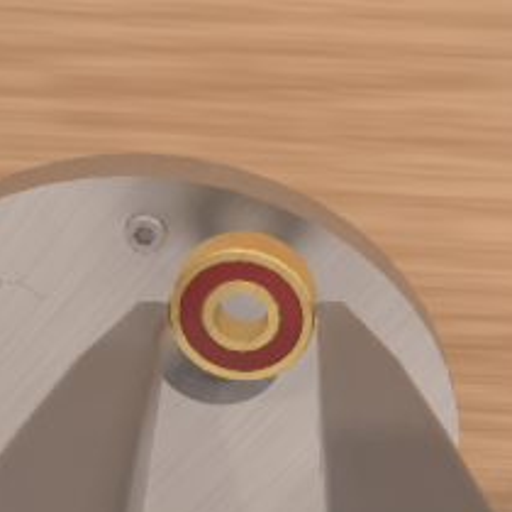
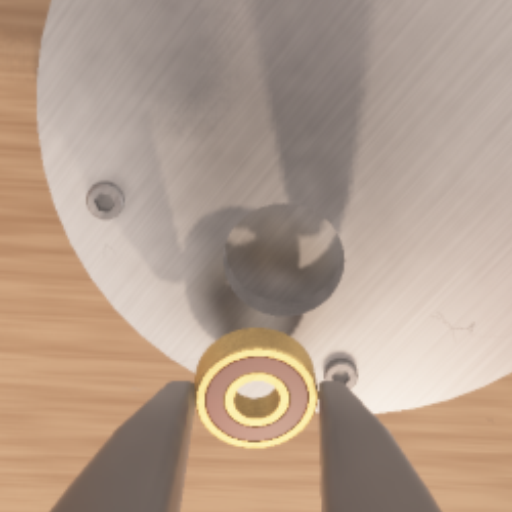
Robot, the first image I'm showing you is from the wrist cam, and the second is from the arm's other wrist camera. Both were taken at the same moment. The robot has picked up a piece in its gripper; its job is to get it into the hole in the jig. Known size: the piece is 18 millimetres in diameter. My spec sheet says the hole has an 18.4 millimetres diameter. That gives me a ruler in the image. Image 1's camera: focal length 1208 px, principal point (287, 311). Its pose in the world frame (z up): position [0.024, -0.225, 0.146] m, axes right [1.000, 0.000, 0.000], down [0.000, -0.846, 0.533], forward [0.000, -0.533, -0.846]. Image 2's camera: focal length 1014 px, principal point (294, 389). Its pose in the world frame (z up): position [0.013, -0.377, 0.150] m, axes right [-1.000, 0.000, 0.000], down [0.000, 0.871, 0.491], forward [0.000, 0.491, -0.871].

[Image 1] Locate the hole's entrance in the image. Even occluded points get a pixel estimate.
(219, 351)

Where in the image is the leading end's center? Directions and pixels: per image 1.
(245, 297)

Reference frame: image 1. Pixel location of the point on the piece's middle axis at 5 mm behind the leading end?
(241, 315)

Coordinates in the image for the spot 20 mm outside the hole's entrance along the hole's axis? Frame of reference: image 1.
(211, 441)

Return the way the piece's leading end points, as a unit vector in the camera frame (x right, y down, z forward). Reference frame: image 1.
[0.08, -0.46, 0.89]

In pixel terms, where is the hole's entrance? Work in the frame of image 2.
(283, 261)

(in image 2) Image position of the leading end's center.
(255, 379)

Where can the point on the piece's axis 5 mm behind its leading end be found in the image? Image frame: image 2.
(256, 398)

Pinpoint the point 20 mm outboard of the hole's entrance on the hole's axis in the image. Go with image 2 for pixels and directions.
(282, 318)

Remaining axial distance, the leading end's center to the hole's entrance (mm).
9.8 mm

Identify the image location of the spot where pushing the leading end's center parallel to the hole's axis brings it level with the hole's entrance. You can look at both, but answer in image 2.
(257, 349)

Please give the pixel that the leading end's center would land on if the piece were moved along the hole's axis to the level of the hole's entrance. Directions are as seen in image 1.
(248, 258)

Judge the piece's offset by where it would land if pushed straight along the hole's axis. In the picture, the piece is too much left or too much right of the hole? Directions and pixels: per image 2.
Too much left

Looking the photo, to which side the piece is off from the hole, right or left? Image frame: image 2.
Left

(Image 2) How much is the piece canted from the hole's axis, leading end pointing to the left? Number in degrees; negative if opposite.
+5

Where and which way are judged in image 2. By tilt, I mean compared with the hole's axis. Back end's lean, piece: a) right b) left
a

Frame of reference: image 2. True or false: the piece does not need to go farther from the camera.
True

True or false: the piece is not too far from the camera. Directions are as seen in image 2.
False

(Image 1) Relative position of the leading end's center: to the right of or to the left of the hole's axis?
right

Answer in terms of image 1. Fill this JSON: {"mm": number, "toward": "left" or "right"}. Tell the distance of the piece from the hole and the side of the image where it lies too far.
{"mm": 3.0, "toward": "right"}

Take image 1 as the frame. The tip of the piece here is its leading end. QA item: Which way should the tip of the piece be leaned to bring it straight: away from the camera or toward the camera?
The tip should be leaned 4° toward the camera.

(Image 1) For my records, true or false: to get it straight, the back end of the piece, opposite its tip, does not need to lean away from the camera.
False
